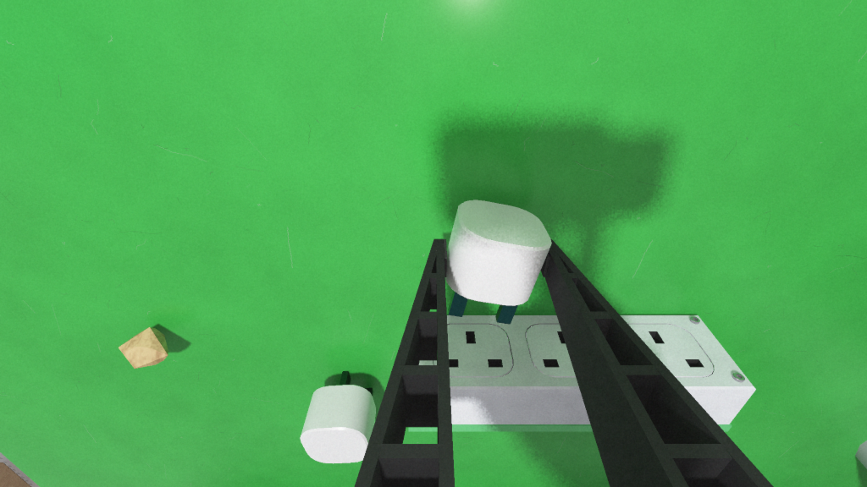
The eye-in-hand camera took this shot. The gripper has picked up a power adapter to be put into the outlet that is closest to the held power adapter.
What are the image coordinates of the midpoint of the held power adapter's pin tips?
(476, 303)
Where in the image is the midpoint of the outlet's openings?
(471, 348)
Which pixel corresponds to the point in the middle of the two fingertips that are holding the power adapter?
(491, 248)
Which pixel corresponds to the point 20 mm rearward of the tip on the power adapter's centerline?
(488, 269)
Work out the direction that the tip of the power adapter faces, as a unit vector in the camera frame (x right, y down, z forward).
[-0.20, 0.84, 0.50]
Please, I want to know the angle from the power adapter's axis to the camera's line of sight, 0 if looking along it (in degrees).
53
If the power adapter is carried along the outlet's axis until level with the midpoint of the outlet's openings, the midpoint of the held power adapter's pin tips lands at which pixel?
(472, 351)
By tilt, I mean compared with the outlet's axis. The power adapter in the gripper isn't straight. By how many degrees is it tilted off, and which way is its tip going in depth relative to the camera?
5°, tip toward the camera
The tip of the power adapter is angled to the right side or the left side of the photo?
It is angled to the left side.
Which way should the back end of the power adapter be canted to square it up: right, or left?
It should be canted left.
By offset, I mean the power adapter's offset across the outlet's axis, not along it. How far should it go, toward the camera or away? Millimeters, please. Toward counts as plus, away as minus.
-1.9 mm
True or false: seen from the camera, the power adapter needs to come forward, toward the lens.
False
